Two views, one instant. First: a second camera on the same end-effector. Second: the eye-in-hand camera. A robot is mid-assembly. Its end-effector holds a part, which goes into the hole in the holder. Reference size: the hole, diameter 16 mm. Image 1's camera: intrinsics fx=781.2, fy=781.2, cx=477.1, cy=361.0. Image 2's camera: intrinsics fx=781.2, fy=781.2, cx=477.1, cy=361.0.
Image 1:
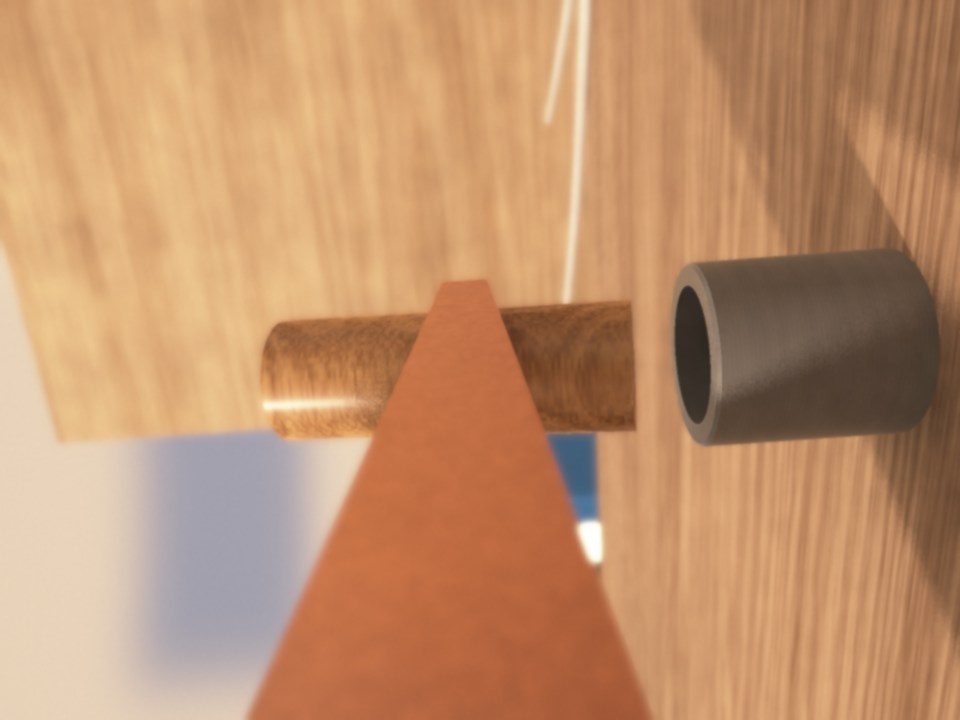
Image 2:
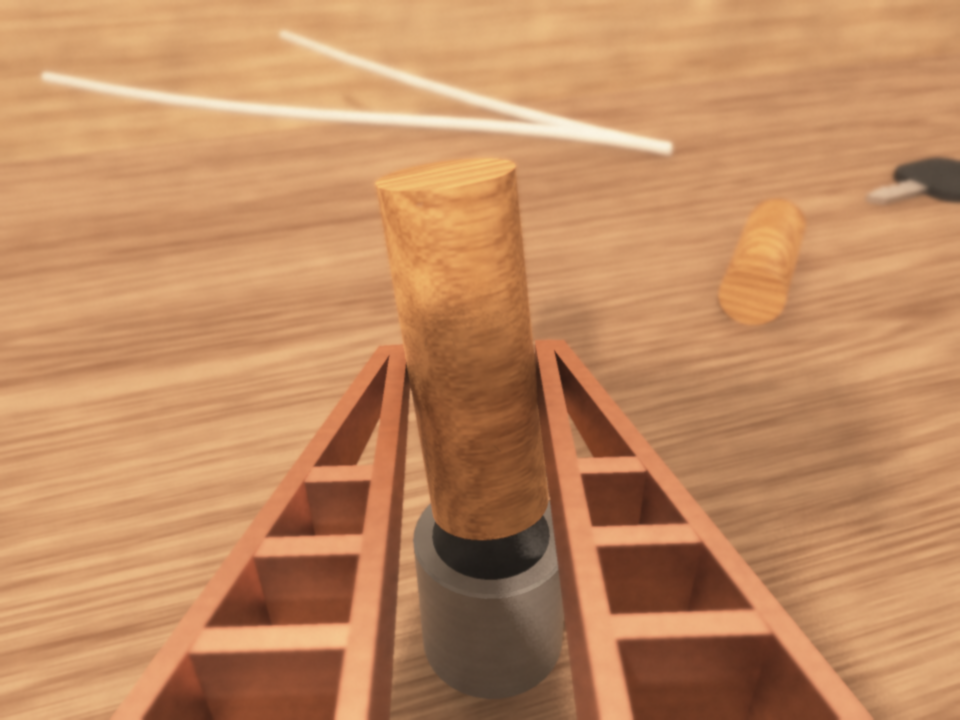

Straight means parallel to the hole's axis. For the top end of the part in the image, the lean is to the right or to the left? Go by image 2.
left

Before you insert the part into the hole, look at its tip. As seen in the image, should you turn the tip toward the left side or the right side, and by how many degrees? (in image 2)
The left side, 6 degrees

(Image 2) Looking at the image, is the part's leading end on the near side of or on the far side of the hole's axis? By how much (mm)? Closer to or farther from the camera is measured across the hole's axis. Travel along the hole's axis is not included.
1 mm to the near side

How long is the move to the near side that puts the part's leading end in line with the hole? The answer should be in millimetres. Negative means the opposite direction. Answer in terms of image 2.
-1

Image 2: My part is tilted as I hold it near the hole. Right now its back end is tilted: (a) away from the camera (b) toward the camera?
a
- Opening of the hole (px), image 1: [691, 354]
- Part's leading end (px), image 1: [633, 365]
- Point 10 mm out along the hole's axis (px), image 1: [604, 361]
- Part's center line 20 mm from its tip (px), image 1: [463, 372]
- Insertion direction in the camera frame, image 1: [1.00, -0.07, -0.02]
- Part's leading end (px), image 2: [490, 502]
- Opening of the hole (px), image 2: [490, 532]
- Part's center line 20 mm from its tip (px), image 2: [471, 364]
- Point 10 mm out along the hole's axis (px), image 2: [489, 479]
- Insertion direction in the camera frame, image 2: [0.02, 0.82, 0.57]
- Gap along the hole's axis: 7 mm
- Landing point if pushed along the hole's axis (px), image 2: [490, 539]
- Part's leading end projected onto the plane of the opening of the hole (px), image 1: [693, 361]

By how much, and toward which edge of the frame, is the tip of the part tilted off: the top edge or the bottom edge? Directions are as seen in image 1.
2° toward the bottom edge

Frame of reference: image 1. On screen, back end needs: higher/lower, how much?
Lower, 2°

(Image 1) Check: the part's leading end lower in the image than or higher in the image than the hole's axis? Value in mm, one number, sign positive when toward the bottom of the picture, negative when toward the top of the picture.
1

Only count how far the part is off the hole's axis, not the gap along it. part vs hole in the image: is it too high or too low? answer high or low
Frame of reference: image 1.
low
